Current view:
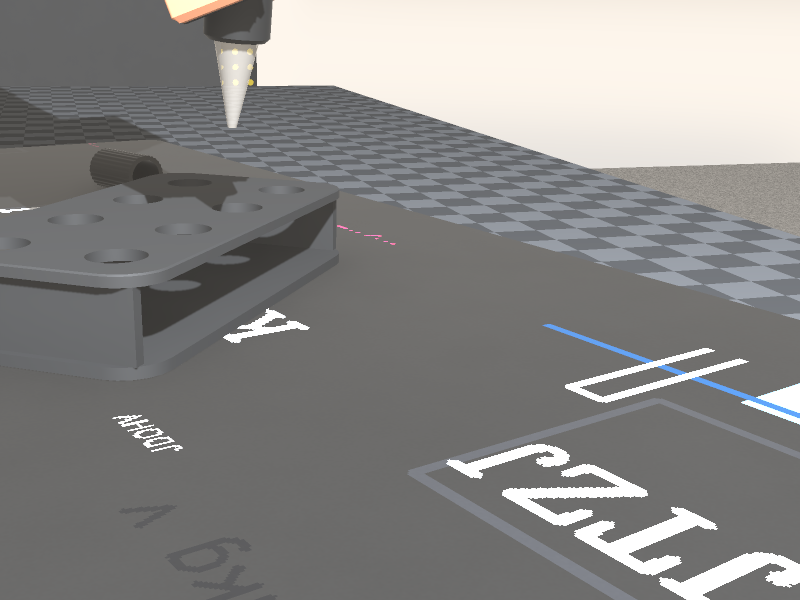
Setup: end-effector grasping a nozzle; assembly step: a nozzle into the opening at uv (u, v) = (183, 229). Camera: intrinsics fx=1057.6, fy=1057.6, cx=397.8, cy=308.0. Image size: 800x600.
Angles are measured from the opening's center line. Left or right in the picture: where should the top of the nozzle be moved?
Left

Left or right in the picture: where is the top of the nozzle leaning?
Right

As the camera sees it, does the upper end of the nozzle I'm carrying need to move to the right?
No

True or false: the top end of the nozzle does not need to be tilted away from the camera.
False

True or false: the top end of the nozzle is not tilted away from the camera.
True

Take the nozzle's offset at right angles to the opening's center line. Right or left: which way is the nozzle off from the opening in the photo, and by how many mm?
Right, 12 mm

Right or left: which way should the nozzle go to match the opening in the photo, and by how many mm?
Left, 12 mm

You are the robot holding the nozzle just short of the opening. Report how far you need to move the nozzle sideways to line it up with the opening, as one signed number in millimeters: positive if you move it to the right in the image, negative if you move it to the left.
-12 mm

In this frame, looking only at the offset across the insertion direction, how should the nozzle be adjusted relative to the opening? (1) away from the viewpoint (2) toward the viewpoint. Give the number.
1

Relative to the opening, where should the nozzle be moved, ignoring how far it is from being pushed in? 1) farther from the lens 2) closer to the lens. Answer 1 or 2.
1

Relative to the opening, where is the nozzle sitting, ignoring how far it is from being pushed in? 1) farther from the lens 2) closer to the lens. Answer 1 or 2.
2
